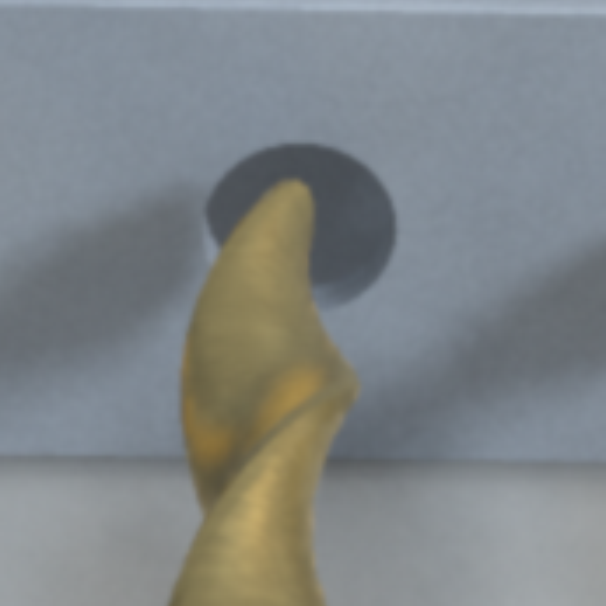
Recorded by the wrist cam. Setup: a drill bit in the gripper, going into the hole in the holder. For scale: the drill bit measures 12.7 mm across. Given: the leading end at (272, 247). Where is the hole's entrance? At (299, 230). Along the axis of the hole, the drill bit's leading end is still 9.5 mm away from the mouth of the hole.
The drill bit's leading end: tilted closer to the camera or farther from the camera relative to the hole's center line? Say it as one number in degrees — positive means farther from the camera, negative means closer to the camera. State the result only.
0
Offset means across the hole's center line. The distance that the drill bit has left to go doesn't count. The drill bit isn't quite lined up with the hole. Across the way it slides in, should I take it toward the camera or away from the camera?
away
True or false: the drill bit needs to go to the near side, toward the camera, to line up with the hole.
False
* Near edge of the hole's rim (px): (300, 143)
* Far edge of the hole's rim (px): (299, 314)
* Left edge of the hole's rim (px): (202, 230)
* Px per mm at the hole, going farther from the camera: 10.4
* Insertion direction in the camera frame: [-0.01, -0.35, 0.94]
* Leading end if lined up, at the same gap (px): (300, 288)
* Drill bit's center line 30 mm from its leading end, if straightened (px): (269, 480)
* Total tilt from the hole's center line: 0°
